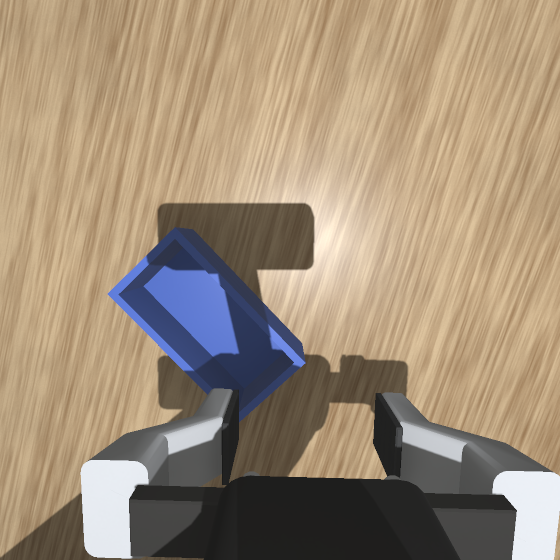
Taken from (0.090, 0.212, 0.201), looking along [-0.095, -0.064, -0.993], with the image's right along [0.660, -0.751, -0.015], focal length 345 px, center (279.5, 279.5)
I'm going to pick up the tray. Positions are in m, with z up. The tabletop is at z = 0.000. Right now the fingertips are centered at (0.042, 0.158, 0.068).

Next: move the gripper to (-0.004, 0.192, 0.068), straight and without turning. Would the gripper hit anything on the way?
No
